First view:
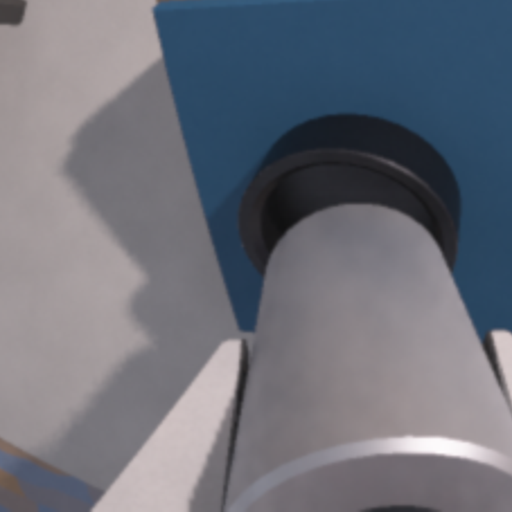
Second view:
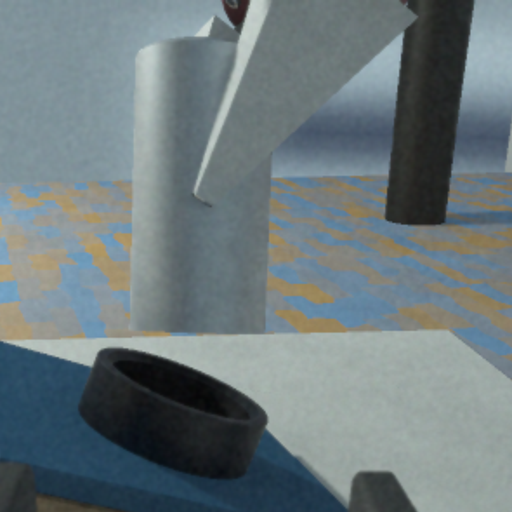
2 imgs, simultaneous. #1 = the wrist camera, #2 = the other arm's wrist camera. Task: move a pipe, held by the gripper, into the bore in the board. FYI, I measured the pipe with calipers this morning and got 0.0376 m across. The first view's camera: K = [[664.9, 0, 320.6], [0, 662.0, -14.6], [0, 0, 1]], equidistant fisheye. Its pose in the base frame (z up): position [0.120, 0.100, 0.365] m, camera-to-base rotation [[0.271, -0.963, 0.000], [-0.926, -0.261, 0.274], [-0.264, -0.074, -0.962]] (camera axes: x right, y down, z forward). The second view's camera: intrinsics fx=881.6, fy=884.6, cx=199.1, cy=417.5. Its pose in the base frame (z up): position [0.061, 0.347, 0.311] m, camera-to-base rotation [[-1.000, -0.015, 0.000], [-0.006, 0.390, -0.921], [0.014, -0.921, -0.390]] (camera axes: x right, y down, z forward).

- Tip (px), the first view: (356, 286)
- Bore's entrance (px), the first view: (344, 243)
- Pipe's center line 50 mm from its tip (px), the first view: (374, 438)
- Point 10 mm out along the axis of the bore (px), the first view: (335, 272)
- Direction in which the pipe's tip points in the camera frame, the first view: [0.00, -0.02, 1.00]
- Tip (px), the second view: (197, 331)
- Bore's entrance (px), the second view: (184, 384)
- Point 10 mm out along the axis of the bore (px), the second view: (197, 351)
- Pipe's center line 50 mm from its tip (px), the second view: (203, 146)
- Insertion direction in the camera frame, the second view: [-0.37, 0.90, 0.25]
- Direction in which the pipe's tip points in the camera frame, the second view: [-0.03, 0.99, 0.12]
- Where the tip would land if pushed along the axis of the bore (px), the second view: (179, 377)
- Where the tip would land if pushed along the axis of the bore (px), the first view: (367, 244)
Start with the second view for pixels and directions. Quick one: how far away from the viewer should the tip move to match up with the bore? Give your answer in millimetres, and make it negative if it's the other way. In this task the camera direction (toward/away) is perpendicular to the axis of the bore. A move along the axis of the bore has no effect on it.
-4.9
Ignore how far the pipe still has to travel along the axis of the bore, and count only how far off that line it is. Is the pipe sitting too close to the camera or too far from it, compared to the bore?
Too far
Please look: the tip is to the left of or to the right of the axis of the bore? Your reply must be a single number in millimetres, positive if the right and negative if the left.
-2.0
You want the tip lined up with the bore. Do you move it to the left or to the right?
Right
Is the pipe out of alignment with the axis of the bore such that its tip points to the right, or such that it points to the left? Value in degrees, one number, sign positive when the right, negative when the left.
20
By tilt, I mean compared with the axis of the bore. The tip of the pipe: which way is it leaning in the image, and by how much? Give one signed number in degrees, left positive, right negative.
-20°
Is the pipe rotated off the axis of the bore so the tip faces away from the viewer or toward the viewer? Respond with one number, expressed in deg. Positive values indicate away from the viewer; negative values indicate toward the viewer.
-8
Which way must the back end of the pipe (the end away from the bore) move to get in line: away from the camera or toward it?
Toward it
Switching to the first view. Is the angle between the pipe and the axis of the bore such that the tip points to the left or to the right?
Left
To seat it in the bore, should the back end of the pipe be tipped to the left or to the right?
left
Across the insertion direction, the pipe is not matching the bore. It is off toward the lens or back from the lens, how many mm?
Toward the lens, 1.6 mm.
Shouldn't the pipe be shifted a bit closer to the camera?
No
